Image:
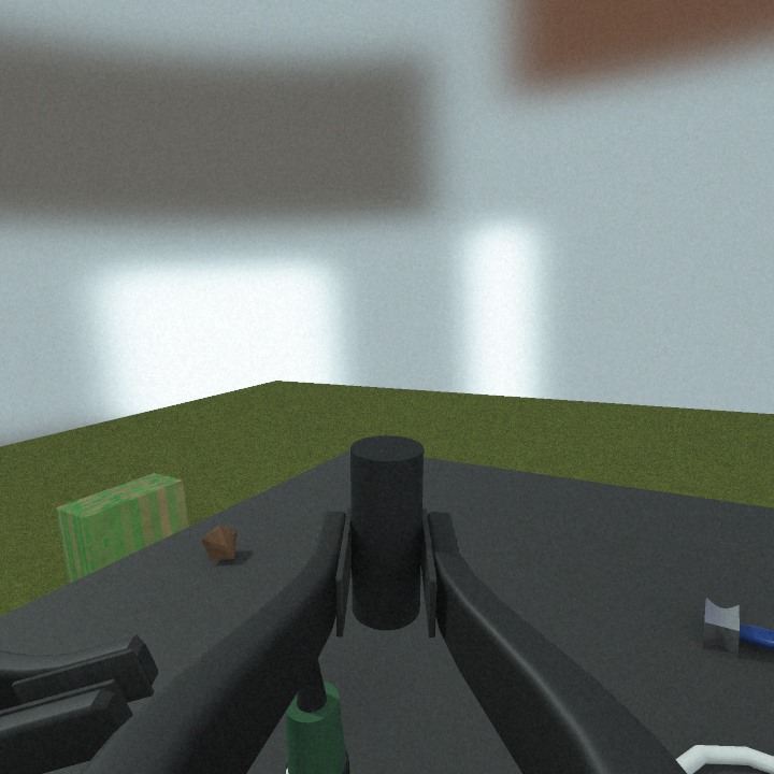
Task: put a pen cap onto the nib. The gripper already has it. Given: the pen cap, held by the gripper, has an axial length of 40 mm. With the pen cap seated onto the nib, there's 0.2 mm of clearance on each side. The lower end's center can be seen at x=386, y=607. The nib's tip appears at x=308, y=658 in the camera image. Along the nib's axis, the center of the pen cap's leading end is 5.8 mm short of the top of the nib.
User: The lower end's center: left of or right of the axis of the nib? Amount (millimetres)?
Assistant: right, 18.4 mm

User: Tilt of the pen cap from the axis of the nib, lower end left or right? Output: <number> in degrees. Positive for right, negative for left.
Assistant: -3

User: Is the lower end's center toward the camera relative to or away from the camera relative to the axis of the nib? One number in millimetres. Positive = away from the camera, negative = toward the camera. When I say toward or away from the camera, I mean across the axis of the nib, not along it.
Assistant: +6.4

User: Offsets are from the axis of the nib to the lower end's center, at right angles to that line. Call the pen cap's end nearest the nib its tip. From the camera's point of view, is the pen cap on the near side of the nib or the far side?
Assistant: The far side.

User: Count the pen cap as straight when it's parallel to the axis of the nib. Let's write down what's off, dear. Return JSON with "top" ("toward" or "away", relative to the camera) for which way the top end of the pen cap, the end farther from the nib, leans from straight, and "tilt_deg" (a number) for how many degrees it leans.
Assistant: {"top": "toward", "tilt_deg": 3}

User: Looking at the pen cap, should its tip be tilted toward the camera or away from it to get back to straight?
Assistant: toward

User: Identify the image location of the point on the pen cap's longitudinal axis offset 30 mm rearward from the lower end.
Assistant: x=386, y=490

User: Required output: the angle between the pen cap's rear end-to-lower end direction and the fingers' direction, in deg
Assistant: 90°

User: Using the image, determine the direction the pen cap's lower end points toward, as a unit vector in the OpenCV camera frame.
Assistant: [-0.01, 0.97, 0.24]

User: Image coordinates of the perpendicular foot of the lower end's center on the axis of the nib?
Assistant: x=306, y=635

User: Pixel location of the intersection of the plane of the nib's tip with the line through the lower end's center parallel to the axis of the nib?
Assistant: x=387, y=629

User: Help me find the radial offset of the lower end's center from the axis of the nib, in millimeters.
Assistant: 19.5 mm
